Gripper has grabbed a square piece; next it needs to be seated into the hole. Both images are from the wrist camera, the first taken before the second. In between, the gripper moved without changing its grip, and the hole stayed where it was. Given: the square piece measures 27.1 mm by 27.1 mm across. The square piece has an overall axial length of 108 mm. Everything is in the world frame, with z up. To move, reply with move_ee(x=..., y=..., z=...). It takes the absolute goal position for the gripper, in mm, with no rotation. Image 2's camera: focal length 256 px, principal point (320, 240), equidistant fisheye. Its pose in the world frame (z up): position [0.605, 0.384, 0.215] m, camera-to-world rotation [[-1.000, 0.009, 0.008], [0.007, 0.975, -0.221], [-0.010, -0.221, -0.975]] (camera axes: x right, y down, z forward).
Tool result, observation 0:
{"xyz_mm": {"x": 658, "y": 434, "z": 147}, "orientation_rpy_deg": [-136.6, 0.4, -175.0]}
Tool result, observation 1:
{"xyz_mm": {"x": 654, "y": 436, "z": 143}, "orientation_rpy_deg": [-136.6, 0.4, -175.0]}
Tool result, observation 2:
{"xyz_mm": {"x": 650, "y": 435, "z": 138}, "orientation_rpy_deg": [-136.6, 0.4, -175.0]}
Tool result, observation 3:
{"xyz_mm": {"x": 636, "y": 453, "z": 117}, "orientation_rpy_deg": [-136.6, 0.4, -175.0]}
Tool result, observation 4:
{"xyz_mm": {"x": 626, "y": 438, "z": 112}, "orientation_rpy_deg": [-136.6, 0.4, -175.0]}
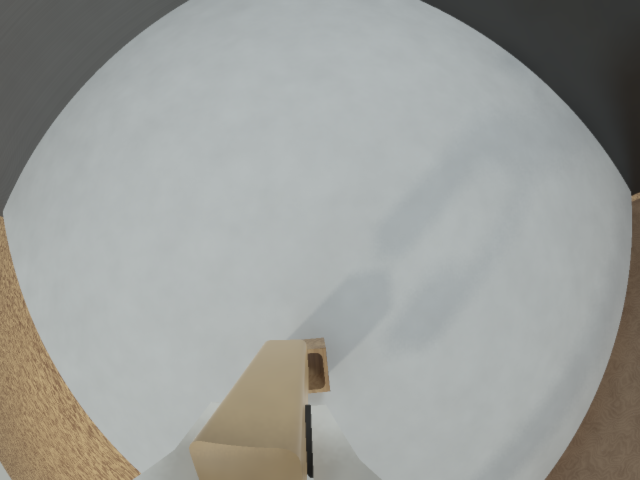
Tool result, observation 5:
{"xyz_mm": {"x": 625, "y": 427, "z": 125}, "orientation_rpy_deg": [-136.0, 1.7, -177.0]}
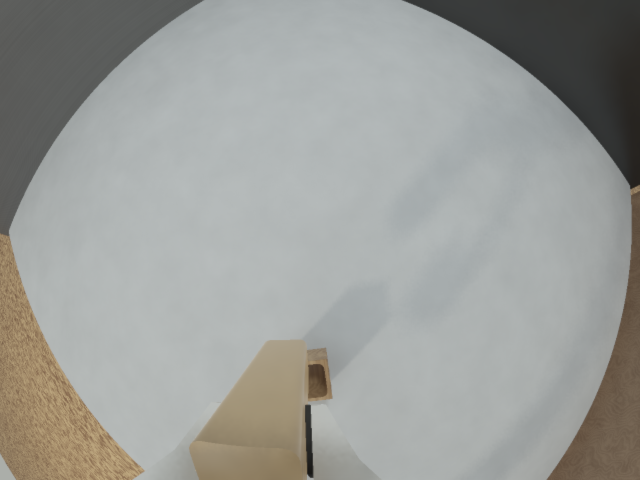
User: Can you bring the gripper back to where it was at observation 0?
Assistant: move_ee(x=658, y=434, z=147)
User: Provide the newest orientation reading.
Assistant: [-136.0, 1.7, -177.0]
